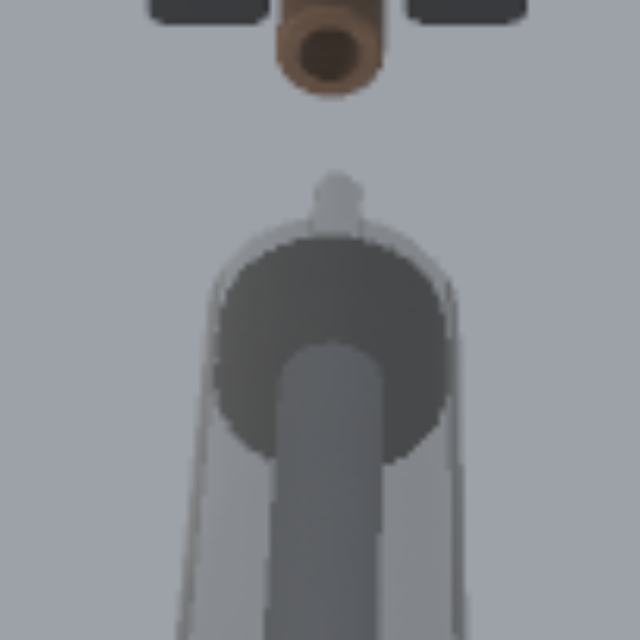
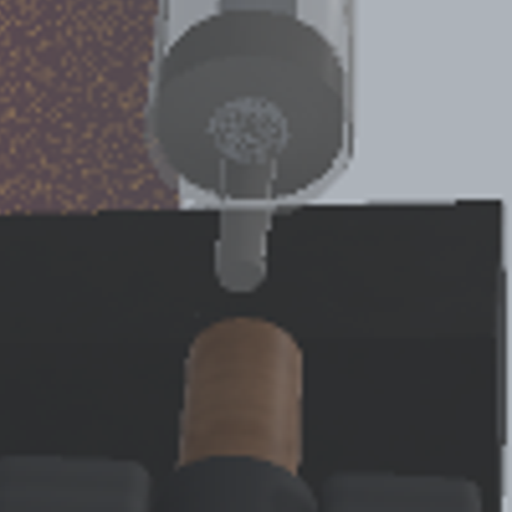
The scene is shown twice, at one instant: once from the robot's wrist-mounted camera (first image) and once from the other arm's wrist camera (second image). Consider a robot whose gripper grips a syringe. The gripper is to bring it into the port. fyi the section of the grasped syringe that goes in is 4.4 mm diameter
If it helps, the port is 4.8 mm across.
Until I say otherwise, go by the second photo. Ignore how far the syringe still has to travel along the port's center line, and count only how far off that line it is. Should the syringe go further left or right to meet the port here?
right
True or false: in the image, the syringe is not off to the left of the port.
False
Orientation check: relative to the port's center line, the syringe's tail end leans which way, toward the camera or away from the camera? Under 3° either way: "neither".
toward
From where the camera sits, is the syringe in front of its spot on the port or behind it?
behind
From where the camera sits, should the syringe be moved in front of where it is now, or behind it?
in front
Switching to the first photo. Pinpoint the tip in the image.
(337, 193)
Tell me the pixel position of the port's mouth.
(330, 55)
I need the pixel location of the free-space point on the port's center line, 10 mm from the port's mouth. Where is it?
(326, 136)
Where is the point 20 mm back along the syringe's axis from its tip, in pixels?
(331, 358)
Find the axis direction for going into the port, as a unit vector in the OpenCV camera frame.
[0.02, -0.78, 0.62]
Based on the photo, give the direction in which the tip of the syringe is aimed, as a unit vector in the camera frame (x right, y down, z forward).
[0.02, -0.72, 0.69]
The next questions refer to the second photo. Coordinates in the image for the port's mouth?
(245, 357)
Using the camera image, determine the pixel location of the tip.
(240, 276)
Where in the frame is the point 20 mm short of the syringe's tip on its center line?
(251, 107)
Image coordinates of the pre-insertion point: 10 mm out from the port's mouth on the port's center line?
(251, 269)
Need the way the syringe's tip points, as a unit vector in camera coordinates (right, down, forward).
[-0.06, 0.79, -0.61]
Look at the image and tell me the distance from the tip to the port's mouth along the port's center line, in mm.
12.7
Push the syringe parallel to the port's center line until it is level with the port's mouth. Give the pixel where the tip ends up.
(232, 387)
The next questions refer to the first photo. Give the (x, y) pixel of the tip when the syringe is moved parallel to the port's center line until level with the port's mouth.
(341, 89)
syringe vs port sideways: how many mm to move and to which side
1.0 mm, left
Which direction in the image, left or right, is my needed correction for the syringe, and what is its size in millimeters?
Left, 1.0 mm
